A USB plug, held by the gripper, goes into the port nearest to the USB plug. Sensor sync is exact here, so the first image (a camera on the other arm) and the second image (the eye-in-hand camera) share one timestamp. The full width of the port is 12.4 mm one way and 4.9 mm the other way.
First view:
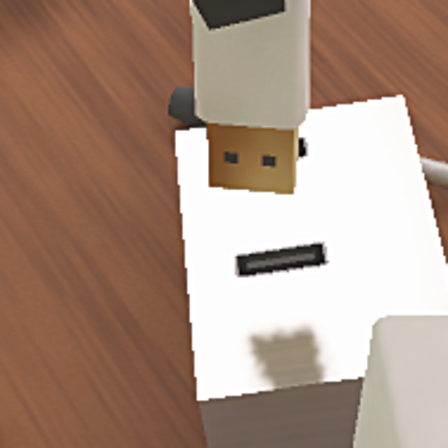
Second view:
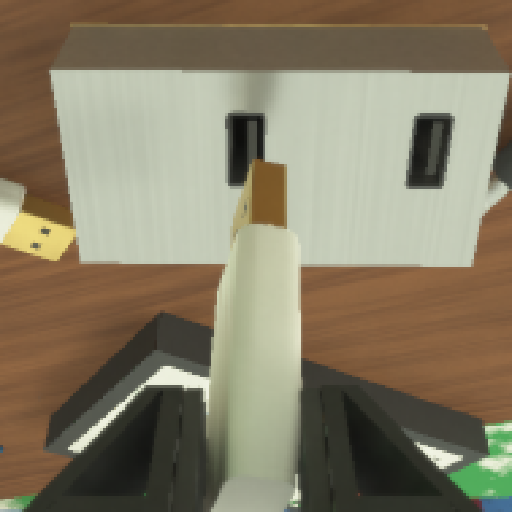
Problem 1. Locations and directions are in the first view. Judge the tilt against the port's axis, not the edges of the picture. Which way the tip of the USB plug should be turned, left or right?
It should be turned to the right.
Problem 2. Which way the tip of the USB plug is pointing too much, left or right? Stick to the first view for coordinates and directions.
It points too much to the left.
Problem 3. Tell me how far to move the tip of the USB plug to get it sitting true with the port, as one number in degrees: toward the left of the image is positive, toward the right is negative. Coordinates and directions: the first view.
-7°
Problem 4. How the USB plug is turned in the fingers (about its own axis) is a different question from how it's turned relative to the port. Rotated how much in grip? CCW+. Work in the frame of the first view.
-14°
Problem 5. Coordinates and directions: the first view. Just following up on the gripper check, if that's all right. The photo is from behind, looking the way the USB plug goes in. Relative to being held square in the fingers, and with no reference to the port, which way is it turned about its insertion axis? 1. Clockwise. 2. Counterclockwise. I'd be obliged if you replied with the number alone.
1
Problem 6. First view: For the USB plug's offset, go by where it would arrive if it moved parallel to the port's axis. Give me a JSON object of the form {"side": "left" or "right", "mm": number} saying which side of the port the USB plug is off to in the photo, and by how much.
{"side": "left", "mm": 2.0}
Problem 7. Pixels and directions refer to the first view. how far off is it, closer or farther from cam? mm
farther, 2.0 mm
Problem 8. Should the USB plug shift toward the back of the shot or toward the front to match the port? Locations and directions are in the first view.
Toward the front
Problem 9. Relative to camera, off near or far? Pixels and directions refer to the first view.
Far
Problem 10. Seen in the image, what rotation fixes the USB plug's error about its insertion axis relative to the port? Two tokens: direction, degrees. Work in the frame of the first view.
anticlockwise 14
